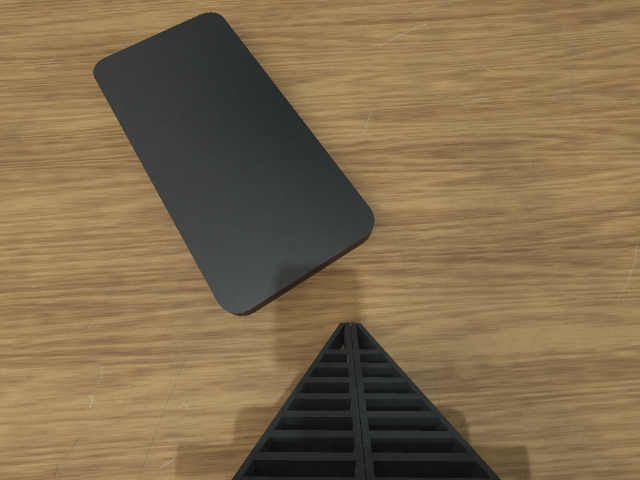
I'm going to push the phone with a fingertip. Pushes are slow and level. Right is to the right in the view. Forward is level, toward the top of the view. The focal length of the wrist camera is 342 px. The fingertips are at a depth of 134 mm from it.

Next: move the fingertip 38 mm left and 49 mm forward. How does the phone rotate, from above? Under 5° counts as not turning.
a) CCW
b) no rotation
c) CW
b

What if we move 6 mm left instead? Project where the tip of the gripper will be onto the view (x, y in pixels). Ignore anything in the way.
(333, 332)

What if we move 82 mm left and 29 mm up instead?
(94, 326)
